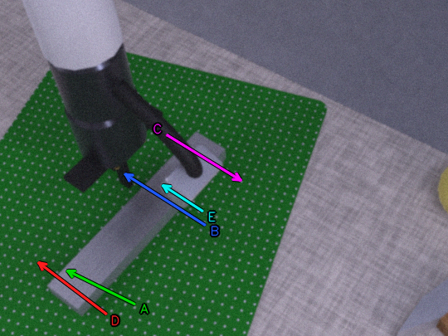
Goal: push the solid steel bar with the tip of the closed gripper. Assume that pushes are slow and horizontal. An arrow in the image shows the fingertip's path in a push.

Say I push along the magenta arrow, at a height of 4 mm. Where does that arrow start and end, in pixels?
From (167, 135) to (240, 180)

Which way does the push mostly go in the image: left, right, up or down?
right

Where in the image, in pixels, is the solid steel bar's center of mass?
(143, 217)

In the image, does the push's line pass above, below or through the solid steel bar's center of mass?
Above it

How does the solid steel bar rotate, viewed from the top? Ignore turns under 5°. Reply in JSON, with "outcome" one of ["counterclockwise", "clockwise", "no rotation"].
{"outcome": "clockwise"}
